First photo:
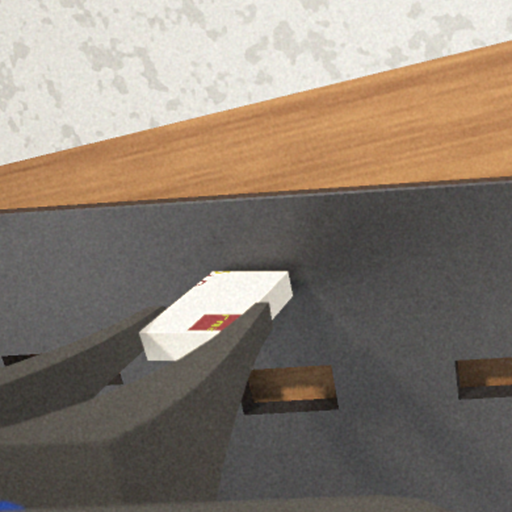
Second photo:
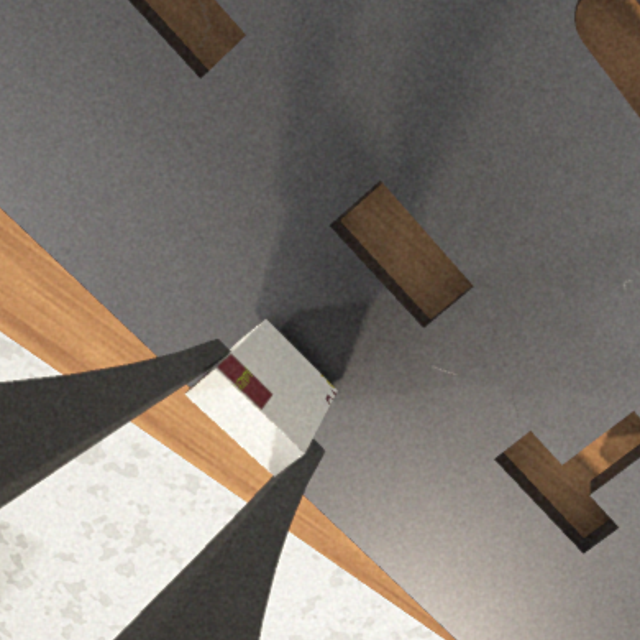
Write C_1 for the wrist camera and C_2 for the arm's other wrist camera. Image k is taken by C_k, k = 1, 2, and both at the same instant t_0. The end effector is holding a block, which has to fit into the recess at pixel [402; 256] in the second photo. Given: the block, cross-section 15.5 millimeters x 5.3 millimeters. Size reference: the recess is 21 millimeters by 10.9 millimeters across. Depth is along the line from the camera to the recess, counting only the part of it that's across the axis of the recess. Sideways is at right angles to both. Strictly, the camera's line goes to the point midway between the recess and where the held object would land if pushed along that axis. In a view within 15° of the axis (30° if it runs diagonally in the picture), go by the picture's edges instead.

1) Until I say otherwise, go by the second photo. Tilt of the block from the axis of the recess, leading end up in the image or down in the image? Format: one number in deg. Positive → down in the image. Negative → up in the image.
0
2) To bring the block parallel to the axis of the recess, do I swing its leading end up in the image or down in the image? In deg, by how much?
0 degrees
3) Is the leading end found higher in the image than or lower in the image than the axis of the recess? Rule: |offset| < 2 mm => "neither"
Lower
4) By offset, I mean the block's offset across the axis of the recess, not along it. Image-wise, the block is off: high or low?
Low
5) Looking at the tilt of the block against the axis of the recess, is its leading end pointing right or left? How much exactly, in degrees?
Left, 7 degrees
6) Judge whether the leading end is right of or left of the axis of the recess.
Left
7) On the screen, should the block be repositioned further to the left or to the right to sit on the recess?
It should be repositioned further to the right.
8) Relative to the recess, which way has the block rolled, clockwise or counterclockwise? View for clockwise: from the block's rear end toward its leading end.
Clockwise
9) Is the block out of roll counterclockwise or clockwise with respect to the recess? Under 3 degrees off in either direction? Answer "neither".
neither
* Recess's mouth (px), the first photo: (286, 390)
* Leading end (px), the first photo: (252, 283)
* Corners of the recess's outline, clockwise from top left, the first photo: (233, 370), (331, 364), (339, 409), (244, 415)
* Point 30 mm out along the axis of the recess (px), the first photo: (232, 472)
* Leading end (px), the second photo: (290, 365)
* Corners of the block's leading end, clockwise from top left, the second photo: (240, 339), (266, 318), (337, 390), (312, 410)
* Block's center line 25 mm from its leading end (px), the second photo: (246, 423)
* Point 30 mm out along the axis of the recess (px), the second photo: (347, 300)
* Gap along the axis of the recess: 0.0024 m
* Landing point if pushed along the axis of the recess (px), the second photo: (295, 361)
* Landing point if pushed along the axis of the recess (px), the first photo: (257, 280)
